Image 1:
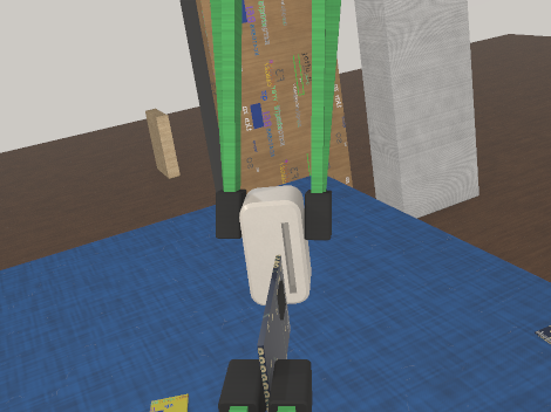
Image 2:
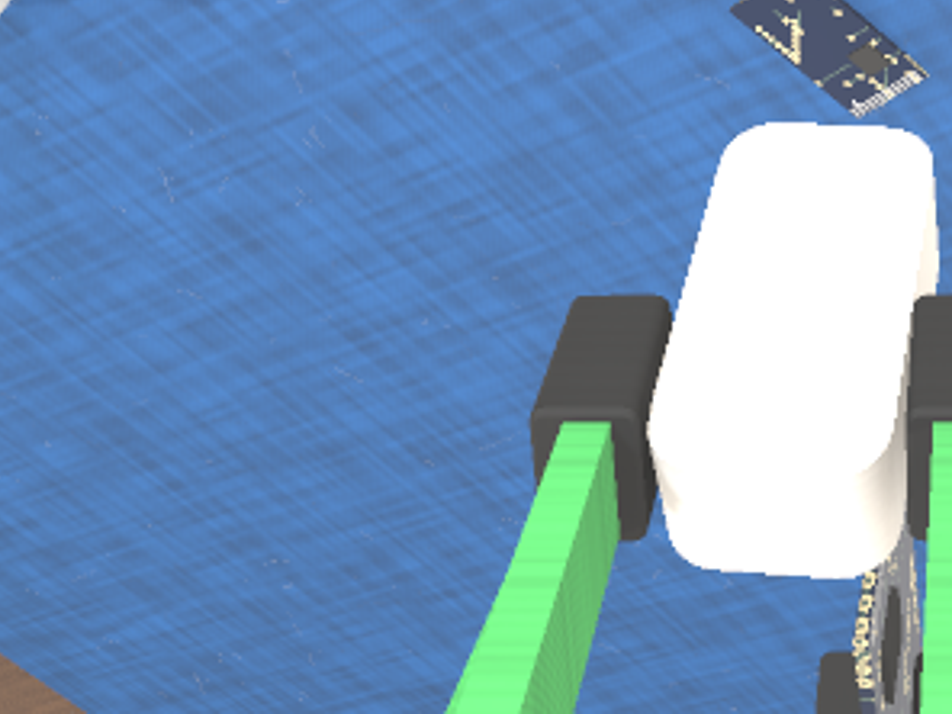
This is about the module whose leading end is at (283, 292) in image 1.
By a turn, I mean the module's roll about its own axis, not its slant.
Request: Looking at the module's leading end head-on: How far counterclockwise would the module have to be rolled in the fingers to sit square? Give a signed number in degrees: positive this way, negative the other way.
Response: +4
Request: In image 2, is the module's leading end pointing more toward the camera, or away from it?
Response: toward
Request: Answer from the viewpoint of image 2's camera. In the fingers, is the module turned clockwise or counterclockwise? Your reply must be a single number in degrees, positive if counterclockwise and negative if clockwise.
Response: -4
